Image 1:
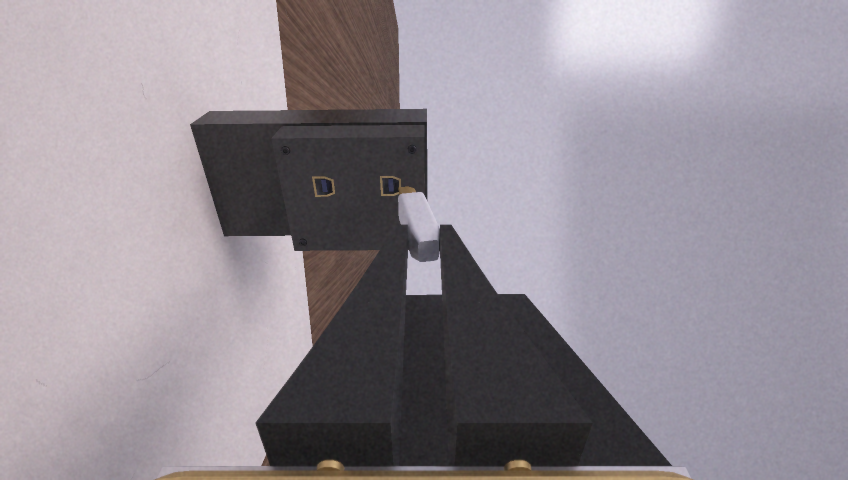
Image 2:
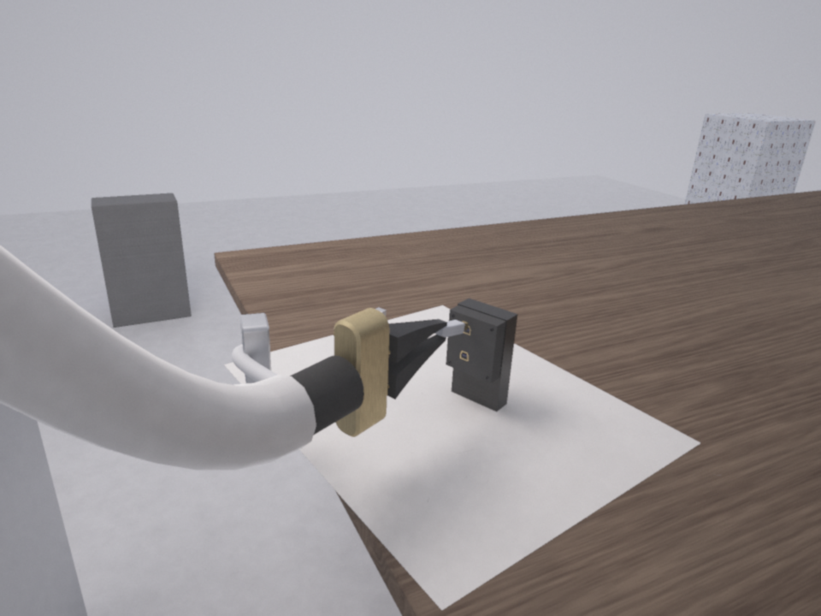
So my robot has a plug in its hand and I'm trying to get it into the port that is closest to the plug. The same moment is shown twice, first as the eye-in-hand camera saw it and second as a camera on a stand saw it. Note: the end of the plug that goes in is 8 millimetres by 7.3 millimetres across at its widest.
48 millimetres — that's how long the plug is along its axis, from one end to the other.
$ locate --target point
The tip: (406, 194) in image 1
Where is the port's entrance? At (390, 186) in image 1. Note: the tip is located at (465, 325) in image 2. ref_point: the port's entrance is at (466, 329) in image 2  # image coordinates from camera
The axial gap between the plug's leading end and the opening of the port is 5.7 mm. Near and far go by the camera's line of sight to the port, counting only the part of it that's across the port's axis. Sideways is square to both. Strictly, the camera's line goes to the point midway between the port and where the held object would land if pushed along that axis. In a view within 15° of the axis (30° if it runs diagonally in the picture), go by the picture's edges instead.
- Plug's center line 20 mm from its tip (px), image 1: (414, 214)
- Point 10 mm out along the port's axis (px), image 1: (389, 195)
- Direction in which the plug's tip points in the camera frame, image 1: [-0.20, -0.52, 0.83]
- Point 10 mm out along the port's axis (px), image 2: (461, 332)
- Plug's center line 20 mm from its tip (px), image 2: (454, 327)
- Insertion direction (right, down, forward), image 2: [0.63, -0.29, 0.72]
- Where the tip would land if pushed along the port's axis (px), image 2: (468, 323)
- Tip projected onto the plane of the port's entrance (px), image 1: (407, 188)
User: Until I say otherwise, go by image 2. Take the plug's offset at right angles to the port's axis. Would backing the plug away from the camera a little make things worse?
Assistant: No
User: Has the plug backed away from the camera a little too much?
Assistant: No
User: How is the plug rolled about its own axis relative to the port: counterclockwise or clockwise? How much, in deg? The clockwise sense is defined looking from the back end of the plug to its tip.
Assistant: 1° clockwise
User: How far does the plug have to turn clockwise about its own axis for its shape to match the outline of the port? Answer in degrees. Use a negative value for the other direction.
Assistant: -1
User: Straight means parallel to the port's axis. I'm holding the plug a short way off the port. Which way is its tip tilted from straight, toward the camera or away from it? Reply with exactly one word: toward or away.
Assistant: away
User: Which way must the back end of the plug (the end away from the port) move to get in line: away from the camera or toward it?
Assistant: Away from the camera
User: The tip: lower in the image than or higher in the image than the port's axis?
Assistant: Higher
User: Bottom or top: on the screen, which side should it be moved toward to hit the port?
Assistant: bottom
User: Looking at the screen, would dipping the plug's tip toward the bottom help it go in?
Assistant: No
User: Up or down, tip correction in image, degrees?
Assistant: Up 9°
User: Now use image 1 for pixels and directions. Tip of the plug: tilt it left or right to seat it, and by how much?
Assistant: Right by 12°
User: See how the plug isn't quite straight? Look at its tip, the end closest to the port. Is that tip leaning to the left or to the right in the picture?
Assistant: Left
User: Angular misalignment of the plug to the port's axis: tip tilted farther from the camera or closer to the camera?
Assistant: Farther
